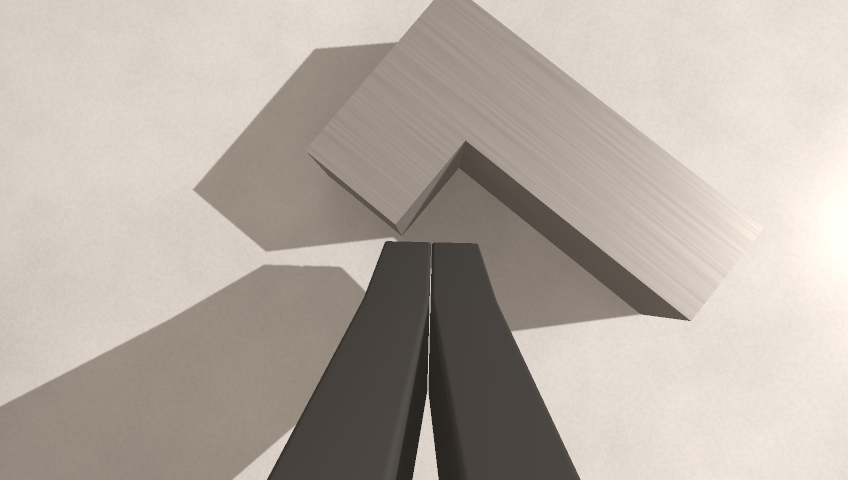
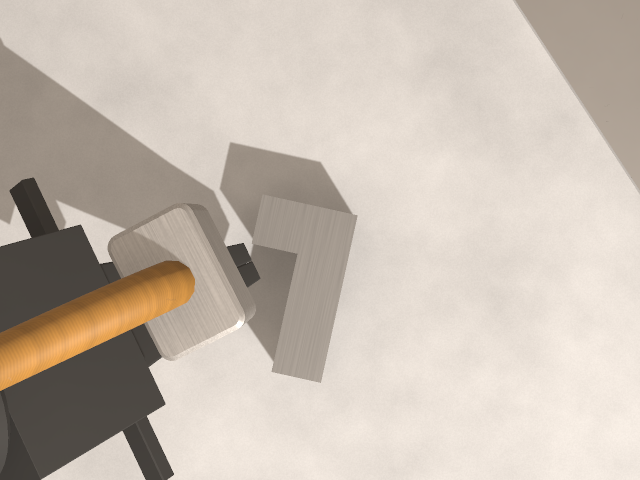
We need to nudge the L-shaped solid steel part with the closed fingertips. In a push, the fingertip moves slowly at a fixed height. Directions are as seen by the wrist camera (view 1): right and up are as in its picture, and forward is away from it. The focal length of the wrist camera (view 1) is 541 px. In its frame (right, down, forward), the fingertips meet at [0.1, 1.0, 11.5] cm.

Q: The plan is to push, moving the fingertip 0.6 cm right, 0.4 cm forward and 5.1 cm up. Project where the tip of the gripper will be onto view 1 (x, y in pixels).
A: [457, 55]

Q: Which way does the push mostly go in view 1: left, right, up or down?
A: up

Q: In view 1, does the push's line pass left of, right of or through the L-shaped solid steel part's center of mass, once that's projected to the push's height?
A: Left of it

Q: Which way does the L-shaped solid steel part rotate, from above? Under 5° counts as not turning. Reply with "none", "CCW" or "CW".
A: CW

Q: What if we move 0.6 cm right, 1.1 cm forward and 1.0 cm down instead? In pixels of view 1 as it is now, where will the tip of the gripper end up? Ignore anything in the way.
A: [455, 328]

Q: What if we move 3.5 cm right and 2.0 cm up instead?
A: [594, 196]

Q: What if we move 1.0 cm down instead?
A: [430, 334]
